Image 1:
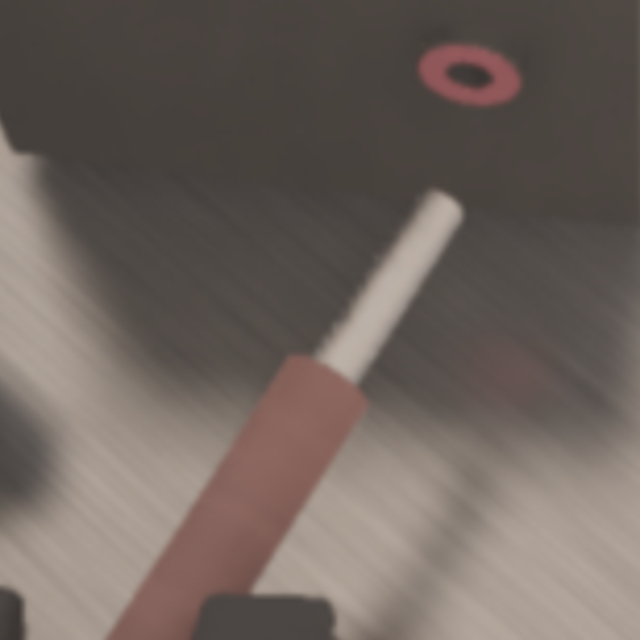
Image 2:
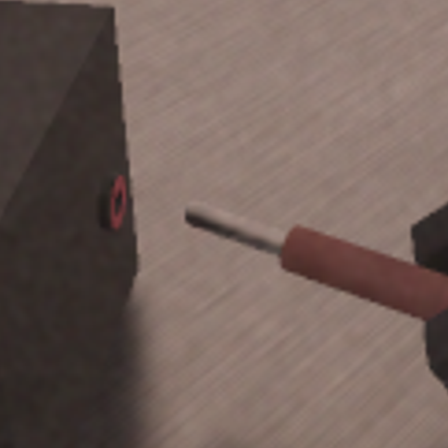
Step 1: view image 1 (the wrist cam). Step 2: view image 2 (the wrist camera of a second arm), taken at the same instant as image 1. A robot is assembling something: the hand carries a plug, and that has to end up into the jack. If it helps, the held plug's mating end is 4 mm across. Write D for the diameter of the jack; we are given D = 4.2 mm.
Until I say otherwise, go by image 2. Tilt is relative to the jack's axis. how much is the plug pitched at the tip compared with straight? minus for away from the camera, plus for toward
-15°
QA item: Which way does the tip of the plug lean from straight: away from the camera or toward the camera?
The tip leans 15° away from the camera.
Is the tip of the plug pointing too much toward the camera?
No
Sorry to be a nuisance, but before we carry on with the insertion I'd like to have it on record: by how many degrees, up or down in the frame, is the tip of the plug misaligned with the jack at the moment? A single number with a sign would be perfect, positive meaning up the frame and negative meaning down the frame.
+13°
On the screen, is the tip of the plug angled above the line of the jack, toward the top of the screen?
Yes
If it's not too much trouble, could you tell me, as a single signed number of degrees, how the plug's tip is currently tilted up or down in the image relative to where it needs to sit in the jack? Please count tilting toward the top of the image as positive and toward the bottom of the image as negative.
+13°
